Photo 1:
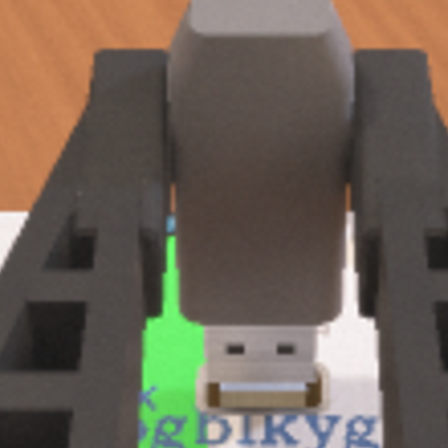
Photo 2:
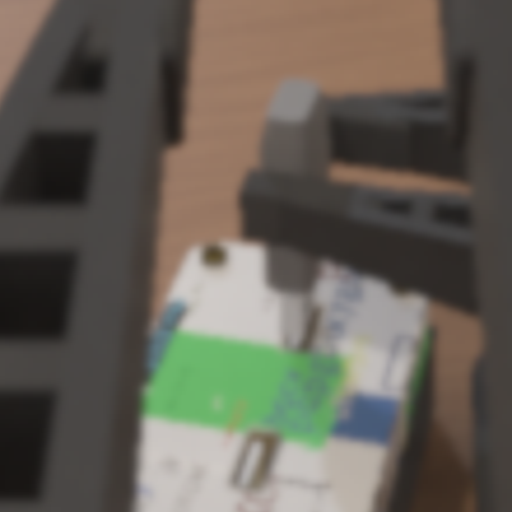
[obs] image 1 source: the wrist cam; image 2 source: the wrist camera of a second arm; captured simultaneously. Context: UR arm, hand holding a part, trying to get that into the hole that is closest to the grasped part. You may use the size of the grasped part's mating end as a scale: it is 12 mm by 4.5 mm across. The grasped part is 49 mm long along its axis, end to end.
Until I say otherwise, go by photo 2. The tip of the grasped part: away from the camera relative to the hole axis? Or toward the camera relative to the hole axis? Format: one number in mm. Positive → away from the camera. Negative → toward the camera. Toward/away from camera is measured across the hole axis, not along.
-0.1

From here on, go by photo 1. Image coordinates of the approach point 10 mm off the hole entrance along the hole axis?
(263, 327)

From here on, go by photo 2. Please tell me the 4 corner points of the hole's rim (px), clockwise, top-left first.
(298, 301), (324, 305), (308, 351), (281, 347)

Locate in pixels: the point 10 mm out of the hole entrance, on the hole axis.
(302, 284)

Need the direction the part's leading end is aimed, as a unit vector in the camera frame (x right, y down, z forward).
[0.02, 0.90, 0.44]

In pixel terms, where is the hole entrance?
(303, 326)

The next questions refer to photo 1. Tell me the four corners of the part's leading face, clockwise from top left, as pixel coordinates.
(206, 351), (314, 351), (315, 384), (205, 384)

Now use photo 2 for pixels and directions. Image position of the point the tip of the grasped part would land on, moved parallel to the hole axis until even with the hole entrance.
(299, 326)

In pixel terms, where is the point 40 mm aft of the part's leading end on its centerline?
(294, 142)

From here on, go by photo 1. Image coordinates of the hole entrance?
(263, 387)

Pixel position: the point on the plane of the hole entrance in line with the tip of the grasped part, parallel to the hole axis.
(260, 383)

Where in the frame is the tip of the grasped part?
(260, 367)

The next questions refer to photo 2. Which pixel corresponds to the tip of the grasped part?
(299, 316)

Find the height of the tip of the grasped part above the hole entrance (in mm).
2.6 mm

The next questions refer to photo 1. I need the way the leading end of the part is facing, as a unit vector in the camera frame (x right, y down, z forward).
[0.00, 0.79, 0.62]

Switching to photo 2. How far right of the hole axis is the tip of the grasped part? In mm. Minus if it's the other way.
-0.7

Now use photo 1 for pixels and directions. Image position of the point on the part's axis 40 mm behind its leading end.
(260, 88)

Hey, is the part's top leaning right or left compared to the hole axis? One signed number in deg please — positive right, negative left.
0
